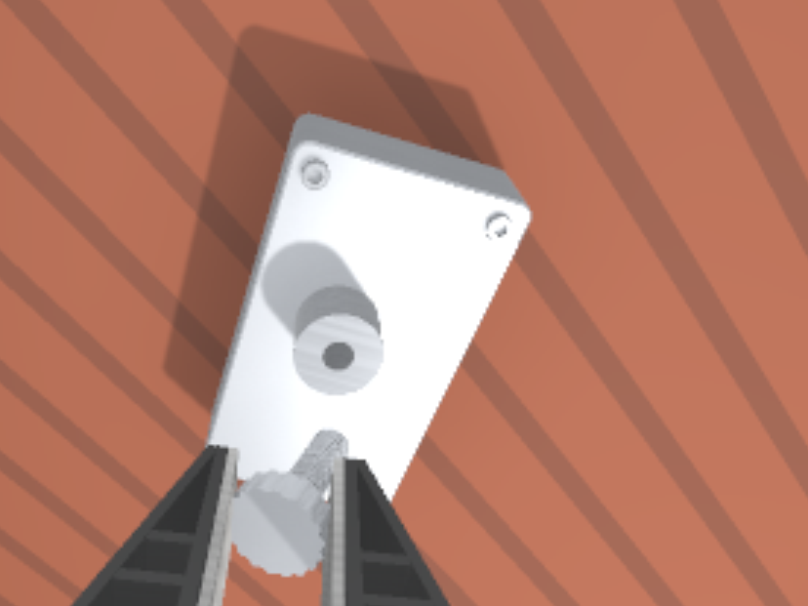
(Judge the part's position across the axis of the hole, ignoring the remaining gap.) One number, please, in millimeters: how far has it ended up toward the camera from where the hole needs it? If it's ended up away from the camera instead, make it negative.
+7.9 mm

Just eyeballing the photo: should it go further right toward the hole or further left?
It should go further right.

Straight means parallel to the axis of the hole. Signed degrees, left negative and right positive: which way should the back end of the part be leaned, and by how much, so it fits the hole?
+21°

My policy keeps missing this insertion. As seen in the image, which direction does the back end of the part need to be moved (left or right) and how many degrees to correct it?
Right, 21 degrees
